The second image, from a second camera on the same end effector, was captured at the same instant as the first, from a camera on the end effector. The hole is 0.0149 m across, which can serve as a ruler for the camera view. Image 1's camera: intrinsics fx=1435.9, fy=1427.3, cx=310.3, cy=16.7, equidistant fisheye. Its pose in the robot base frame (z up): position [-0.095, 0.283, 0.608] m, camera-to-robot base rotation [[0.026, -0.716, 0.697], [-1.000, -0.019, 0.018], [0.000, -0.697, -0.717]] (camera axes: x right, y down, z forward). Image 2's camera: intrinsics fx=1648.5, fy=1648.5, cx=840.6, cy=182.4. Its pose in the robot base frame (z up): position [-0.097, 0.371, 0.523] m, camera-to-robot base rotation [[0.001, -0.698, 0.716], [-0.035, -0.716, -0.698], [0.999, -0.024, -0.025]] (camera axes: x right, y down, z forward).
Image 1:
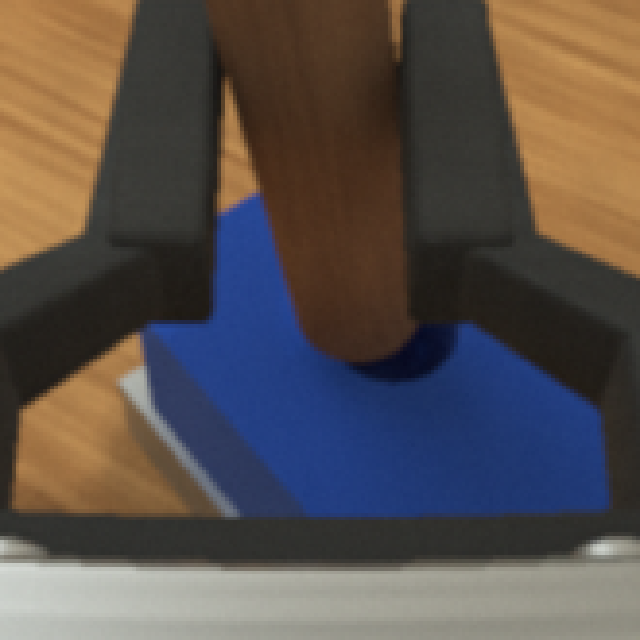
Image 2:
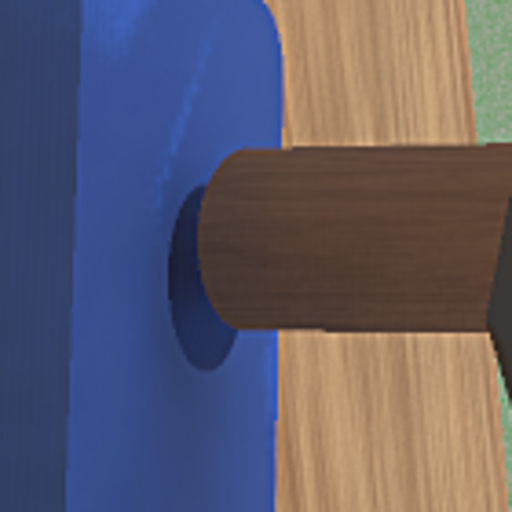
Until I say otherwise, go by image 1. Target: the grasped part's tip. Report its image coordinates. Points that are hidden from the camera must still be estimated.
[358, 303]

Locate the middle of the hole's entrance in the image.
[393, 326]

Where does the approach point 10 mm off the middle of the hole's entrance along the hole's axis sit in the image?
[397, 277]

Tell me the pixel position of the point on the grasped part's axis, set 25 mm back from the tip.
[336, 192]

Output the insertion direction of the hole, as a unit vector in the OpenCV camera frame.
[0.00, 0.70, 0.72]

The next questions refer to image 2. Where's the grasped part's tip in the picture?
[249, 239]

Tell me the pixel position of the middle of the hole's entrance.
[208, 277]

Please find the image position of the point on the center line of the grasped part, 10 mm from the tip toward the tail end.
[369, 238]

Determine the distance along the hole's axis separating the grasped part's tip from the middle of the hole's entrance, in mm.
4

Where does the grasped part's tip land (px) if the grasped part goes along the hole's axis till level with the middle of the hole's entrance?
[193, 240]

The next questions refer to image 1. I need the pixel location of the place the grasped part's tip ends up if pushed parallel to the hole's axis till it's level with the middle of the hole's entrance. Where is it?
[357, 324]

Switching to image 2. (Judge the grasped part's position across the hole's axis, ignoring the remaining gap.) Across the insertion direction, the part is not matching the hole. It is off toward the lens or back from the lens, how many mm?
Toward the lens, 3 mm.

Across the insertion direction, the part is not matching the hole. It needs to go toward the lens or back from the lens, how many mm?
Back from the lens, 3 mm.

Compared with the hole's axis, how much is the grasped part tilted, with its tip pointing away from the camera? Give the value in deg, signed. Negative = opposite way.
+10

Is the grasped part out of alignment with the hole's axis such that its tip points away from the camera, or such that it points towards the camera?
away
